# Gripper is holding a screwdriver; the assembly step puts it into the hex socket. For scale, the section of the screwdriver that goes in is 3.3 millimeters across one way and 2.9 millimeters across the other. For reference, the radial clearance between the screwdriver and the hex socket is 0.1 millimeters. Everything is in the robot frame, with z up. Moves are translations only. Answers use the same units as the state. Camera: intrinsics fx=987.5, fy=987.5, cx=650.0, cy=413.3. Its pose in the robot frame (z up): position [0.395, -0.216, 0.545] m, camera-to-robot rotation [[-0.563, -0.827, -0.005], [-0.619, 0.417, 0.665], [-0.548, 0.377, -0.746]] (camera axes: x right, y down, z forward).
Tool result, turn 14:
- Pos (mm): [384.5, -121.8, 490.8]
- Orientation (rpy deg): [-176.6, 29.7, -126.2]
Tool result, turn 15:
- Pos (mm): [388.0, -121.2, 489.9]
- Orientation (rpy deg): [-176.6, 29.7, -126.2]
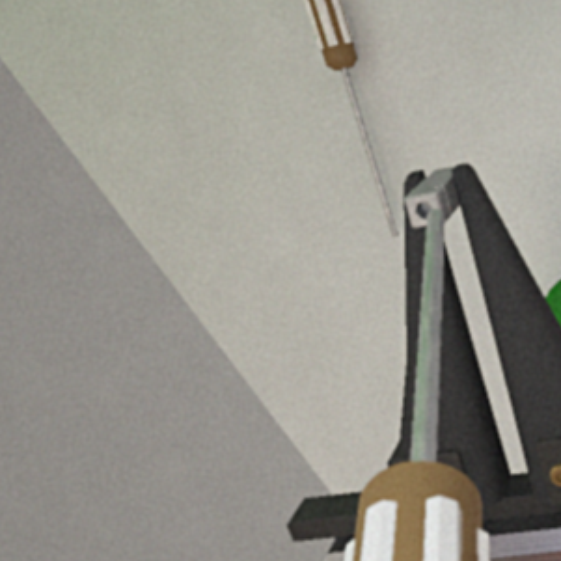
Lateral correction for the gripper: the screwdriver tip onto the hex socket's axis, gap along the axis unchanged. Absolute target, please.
[389.7, -118.7, 491.6]
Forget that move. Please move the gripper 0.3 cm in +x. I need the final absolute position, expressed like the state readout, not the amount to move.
[391.0, -121.2, 489.9]
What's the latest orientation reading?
[-176.6, 29.7, -126.2]
